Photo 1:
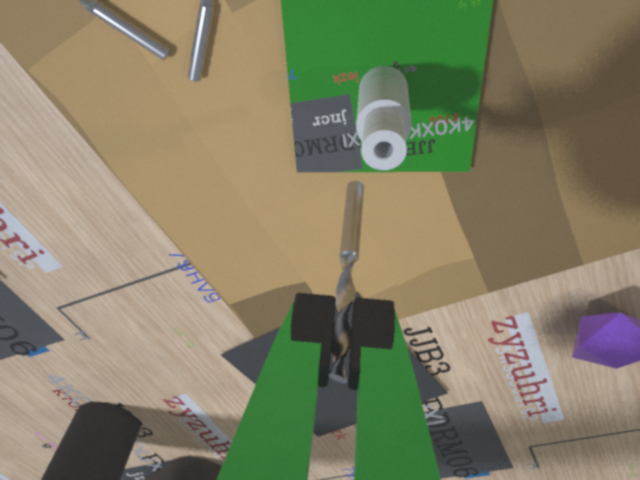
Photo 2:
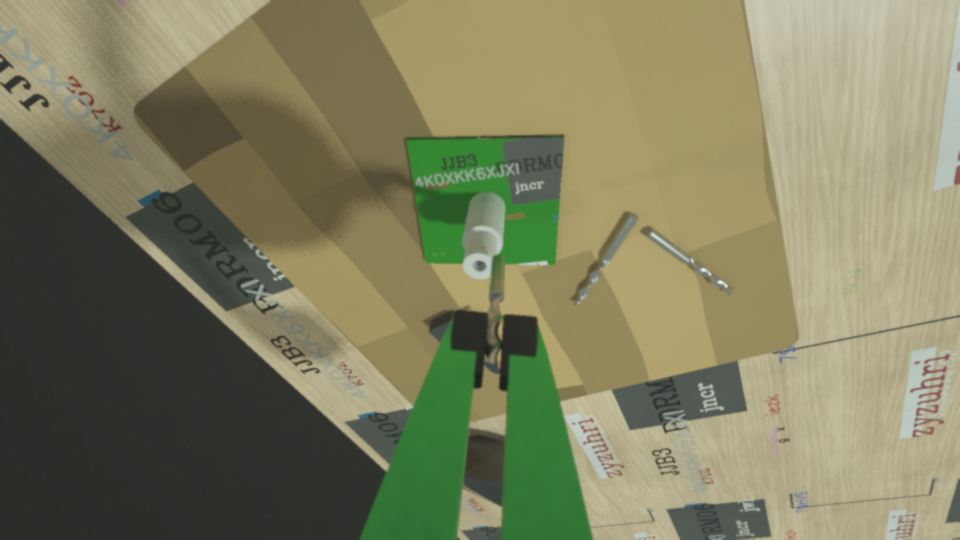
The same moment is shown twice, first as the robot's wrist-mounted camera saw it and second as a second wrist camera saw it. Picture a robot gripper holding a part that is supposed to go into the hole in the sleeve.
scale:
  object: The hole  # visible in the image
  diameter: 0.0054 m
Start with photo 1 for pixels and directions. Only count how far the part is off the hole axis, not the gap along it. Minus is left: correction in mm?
7.5 mm
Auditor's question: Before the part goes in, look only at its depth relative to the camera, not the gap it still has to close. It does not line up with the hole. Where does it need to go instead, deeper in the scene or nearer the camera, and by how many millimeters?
Nearer the camera, 8.0 mm
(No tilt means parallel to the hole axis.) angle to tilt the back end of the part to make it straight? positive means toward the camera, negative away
+11°
